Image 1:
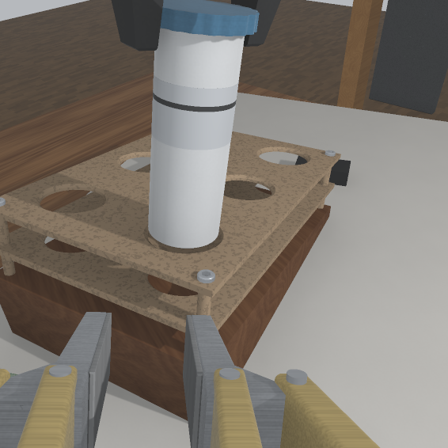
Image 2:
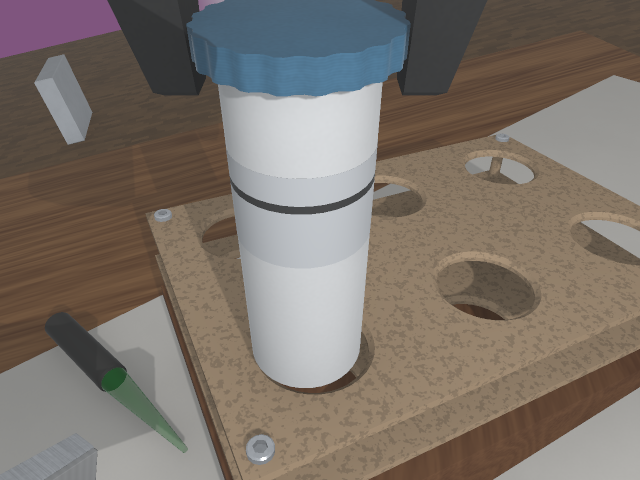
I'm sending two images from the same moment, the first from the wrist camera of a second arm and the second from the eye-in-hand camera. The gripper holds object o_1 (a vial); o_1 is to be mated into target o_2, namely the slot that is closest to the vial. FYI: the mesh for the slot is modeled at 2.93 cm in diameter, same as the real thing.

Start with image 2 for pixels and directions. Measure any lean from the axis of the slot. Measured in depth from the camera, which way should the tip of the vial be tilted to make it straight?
Toward the camera

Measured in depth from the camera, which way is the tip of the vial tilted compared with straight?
Away from the camera

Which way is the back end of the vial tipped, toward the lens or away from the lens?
Toward the lens

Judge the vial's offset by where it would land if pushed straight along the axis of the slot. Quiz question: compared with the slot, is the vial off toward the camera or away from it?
Toward it

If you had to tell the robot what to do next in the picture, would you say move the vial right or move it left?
I'd say move it right.

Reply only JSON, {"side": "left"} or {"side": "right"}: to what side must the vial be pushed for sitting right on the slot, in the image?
{"side": "right"}
